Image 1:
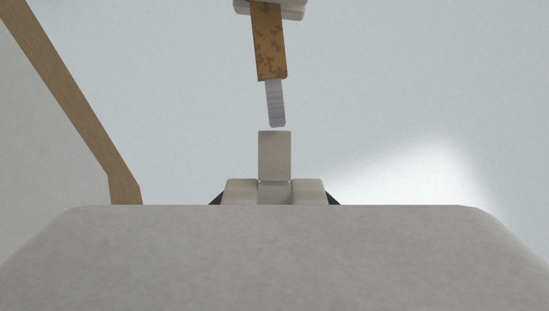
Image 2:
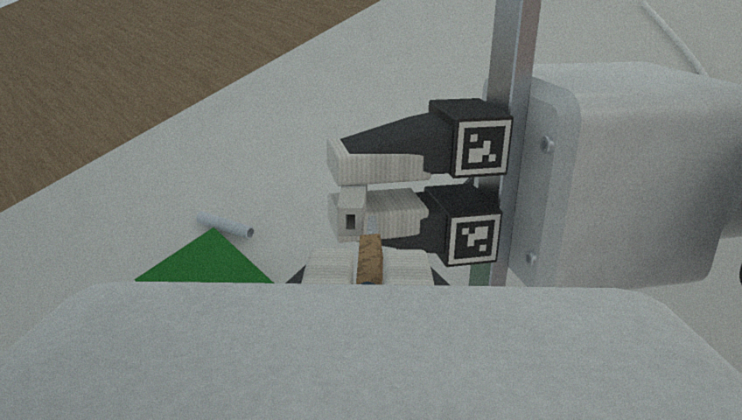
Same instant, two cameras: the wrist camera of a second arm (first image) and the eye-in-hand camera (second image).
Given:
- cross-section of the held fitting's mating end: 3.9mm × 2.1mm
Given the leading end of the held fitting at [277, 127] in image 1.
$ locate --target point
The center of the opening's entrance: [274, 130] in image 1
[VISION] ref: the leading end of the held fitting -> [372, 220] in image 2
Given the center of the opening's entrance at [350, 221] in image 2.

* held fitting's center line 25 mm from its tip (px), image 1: [266, 24]
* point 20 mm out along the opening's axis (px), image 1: [274, 52]
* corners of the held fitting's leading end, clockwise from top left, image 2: [369, 215], [375, 215], [376, 225], [370, 226]
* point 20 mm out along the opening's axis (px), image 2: [344, 259]
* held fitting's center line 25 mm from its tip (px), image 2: [370, 280]
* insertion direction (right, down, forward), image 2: [0.03, -0.40, 0.92]
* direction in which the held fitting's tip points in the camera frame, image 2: [0.03, -0.49, 0.87]
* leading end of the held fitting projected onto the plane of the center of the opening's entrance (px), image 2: [373, 219]
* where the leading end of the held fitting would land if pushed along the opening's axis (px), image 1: [277, 130]
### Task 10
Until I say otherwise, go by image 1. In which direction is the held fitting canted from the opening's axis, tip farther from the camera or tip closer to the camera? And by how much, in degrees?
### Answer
farther, 0.2°
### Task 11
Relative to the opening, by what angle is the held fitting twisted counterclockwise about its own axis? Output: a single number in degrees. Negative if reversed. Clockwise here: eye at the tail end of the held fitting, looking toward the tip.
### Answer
+7.2
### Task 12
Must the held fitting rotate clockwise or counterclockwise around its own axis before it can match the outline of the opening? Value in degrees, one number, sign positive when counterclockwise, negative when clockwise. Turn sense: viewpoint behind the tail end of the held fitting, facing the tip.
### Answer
-7.2
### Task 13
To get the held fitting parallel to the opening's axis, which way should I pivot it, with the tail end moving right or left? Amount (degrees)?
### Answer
right, 6.3°
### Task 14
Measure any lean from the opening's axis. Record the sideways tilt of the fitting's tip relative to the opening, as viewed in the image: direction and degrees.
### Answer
Right, 6.3°
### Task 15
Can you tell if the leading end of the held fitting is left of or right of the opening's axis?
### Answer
right
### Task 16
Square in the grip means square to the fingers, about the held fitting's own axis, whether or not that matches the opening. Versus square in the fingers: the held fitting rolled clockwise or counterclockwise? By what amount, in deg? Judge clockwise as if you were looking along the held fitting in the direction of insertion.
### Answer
counterclockwise, 7.3°
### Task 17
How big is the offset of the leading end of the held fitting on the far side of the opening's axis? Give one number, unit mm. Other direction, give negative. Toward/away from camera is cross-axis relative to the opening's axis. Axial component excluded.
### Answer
-5.7
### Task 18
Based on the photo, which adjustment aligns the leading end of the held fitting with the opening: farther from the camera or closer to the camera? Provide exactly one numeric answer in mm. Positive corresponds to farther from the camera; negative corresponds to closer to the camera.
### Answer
+5.7
